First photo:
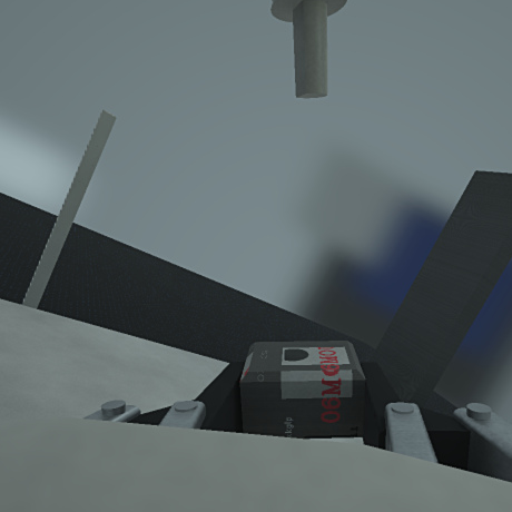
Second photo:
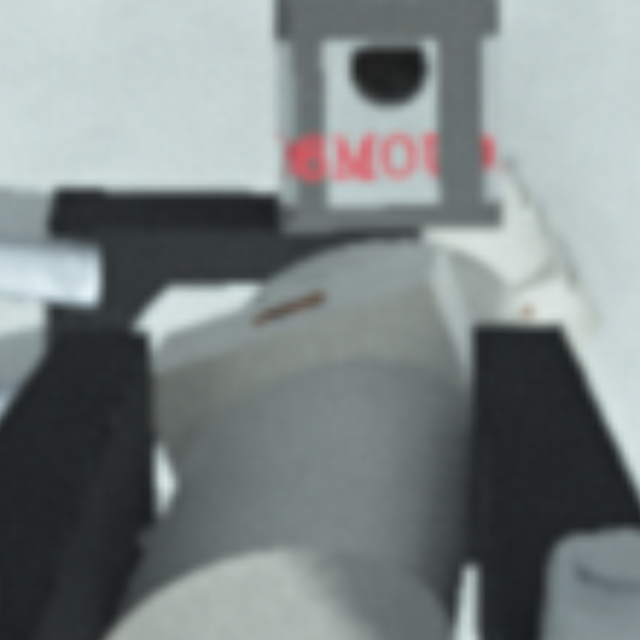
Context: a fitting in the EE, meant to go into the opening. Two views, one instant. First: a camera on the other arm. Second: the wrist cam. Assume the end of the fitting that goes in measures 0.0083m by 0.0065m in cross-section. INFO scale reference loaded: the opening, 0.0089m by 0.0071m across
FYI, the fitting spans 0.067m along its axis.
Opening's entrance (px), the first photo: (293, 354)
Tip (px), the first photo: (310, 95)
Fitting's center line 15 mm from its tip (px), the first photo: (308, 17)
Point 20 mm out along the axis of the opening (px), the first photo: (291, 286)
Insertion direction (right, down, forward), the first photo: [0.00, 0.95, 0.32]
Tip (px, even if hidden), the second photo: (385, 288)
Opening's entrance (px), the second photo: (388, 68)
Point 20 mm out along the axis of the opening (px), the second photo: (387, 106)
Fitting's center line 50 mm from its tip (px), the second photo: (311, 531)
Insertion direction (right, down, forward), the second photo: [0.06, -0.21, 0.98]
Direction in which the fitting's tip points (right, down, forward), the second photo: [0.13, -0.18, 0.97]
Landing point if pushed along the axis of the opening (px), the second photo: (391, 113)
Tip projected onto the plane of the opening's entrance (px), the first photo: (310, 354)

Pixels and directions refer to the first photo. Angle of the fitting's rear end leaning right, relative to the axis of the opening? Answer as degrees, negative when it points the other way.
-2

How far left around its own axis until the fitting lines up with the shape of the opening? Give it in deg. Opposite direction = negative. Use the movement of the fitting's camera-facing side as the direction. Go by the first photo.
19

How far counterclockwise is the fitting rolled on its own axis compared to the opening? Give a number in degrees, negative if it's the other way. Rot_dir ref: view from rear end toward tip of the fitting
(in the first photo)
19

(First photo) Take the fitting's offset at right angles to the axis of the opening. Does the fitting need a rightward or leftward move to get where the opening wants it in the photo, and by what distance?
Leftward, 5.0 mm

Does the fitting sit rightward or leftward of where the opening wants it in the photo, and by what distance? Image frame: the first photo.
Rightward, 5.0 mm

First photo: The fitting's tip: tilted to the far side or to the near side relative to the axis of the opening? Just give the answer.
Far side

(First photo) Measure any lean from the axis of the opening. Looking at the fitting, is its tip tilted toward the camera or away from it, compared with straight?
away

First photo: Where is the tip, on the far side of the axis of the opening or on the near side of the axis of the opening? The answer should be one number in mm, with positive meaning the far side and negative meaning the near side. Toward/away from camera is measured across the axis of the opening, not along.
0.2
